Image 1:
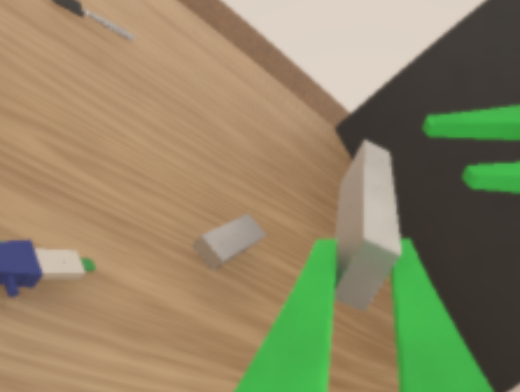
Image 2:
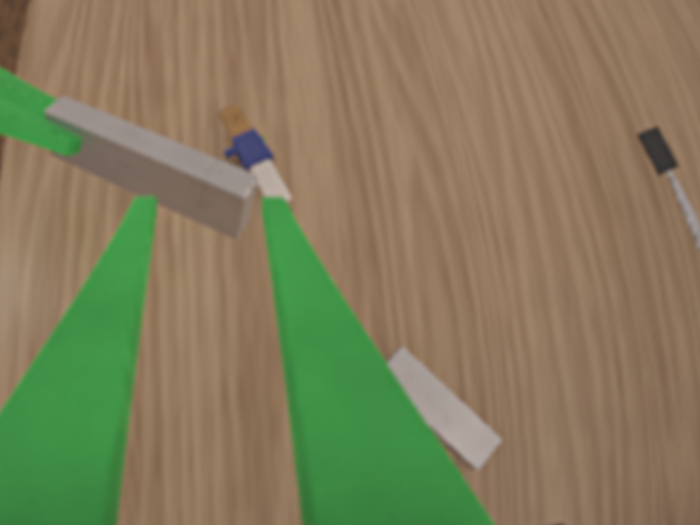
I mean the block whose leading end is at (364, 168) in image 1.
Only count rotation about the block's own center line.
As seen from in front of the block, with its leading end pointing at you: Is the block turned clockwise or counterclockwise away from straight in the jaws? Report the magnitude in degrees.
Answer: 27° counterclockwise
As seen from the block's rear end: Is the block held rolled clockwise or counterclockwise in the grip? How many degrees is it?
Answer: 27° clockwise
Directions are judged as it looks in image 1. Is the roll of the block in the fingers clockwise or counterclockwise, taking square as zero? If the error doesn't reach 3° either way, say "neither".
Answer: Clockwise
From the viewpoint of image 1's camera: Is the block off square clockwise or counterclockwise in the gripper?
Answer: Clockwise
